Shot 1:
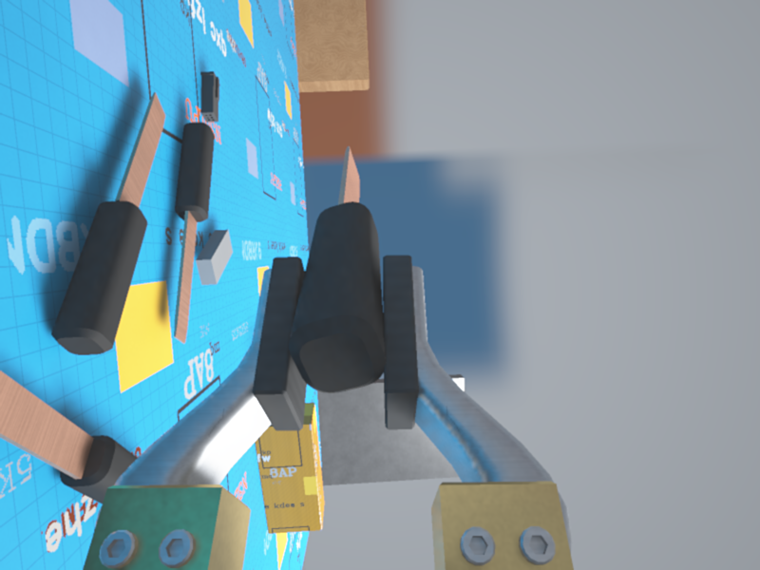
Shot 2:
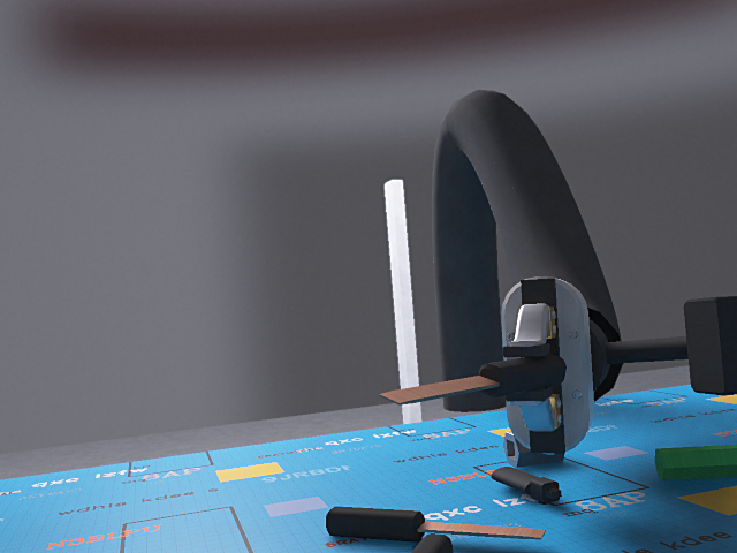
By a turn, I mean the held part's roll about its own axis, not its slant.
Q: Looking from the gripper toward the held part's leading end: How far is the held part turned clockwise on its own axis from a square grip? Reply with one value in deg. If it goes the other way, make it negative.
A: -15
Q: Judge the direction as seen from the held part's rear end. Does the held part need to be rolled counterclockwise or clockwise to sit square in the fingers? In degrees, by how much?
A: Clockwise, 15 degrees
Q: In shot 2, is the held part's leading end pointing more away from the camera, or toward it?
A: Toward
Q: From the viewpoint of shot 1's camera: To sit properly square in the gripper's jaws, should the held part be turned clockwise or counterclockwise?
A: Clockwise
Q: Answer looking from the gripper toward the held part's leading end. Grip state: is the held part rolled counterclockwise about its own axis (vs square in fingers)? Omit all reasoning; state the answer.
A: Yes
